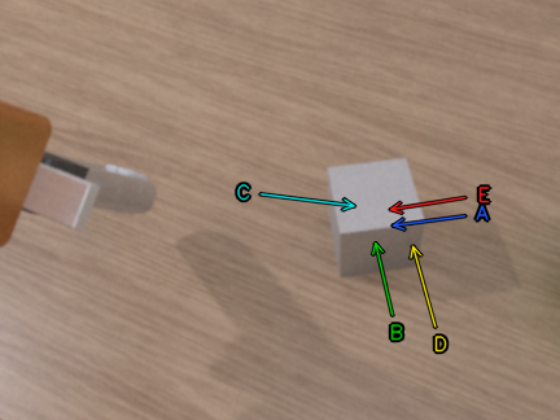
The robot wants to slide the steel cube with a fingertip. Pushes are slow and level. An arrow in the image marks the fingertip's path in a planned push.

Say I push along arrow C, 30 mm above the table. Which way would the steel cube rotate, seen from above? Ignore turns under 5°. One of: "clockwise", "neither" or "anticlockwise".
neither
